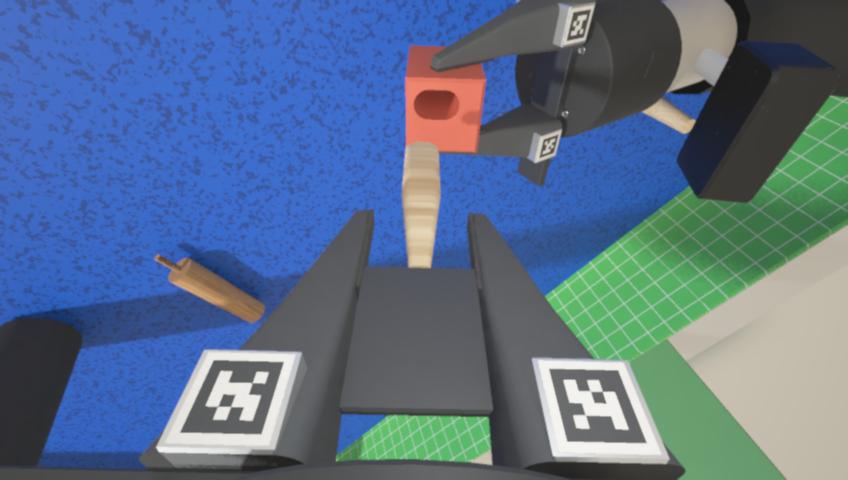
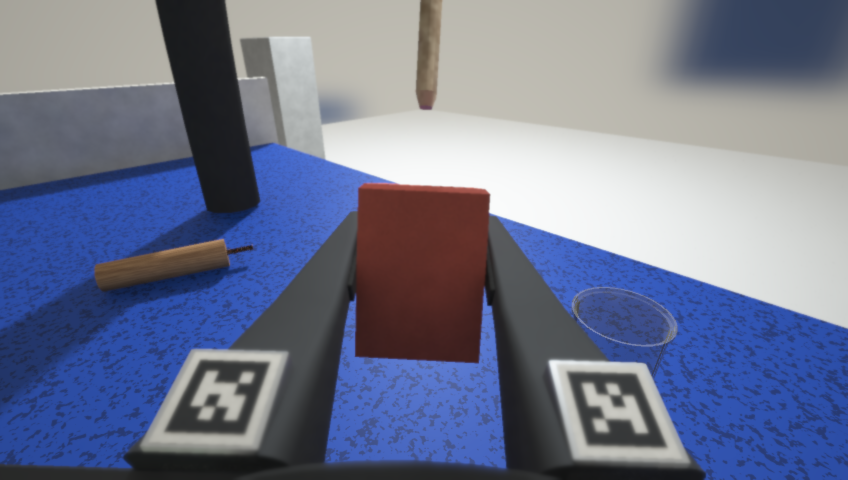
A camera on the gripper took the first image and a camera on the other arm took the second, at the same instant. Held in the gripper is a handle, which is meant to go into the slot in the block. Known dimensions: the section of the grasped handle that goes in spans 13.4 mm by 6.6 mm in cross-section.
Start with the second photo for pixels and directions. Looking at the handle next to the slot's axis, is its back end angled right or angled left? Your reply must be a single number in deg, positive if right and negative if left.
1
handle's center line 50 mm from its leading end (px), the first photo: (420, 221)

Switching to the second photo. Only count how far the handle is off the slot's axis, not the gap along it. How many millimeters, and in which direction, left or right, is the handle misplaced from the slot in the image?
7 mm, left

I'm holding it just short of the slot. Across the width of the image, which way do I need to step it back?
To the right.
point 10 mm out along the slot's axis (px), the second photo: (446, 153)
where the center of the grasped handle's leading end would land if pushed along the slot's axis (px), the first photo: (423, 120)
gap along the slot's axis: 24 mm
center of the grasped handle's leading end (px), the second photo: (425, 107)
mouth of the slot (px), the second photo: (445, 186)
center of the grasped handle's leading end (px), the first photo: (422, 146)
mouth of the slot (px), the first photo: (436, 105)

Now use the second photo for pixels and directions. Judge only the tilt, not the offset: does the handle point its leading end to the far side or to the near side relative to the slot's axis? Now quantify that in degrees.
0°
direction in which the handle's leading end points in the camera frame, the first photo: [0.01, -0.65, 0.76]

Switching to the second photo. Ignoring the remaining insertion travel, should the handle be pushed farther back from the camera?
No.

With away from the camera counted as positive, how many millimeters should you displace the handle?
-6 mm
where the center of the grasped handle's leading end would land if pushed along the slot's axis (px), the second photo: (422, 184)
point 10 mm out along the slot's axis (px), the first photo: (436, 114)
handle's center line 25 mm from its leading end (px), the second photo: (430, 24)
